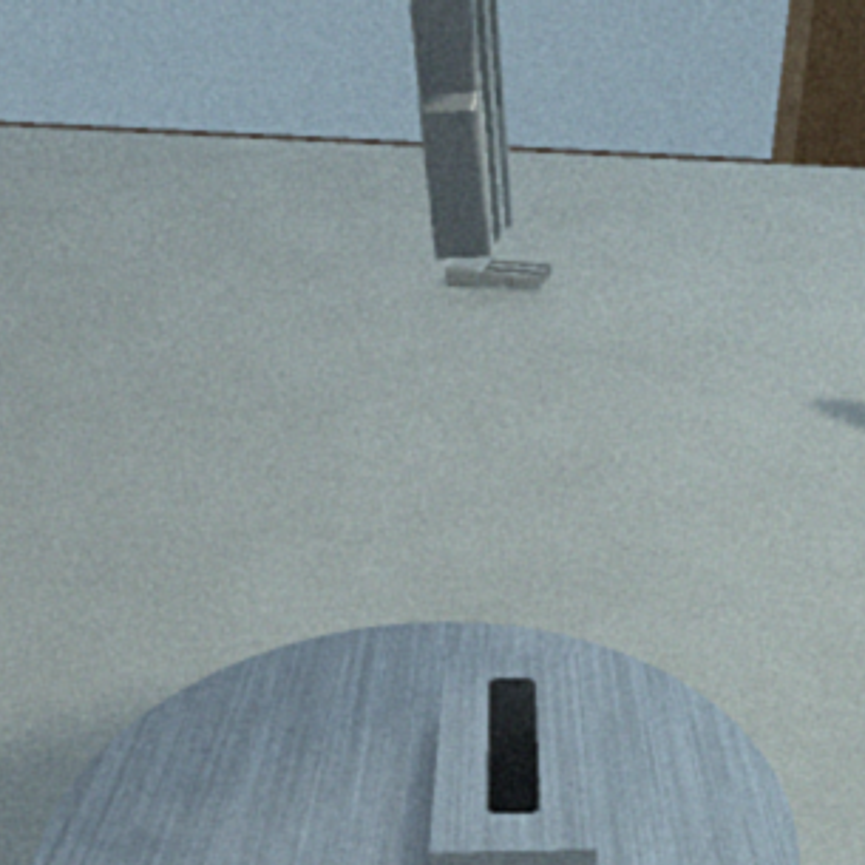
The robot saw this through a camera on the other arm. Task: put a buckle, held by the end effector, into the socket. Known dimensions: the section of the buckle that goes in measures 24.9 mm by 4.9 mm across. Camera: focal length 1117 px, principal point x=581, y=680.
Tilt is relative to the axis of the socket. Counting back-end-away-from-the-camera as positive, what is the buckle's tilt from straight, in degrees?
7 degrees

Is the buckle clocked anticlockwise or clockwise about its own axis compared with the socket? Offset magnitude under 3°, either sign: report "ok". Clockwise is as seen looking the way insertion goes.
Clockwise

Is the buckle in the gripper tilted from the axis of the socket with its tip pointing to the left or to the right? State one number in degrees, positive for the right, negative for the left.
4

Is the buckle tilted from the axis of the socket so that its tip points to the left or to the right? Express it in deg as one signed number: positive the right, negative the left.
4

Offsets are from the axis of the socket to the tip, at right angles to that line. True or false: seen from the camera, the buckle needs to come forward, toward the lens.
True

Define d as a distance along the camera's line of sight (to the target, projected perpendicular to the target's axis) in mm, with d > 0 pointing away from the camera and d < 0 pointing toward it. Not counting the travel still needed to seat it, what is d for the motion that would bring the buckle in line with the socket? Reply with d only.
-4.6

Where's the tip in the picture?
x=477, y=240

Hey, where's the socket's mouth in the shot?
x=512, y=740

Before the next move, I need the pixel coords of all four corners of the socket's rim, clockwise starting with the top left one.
x=488, y=678, x=535, y=677, x=541, y=813, x=485, y=814

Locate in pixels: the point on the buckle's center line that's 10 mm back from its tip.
x=467, y=120

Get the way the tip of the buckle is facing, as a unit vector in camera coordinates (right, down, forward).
[0.05, 0.88, 0.47]

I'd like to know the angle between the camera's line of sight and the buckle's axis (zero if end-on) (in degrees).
83

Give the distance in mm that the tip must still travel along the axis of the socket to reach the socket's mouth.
55.4 mm

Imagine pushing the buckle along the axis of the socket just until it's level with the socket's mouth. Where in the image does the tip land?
x=488, y=717

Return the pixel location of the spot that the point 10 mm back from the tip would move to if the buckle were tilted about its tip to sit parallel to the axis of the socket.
x=475, y=122

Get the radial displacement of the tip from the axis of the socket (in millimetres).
5.4
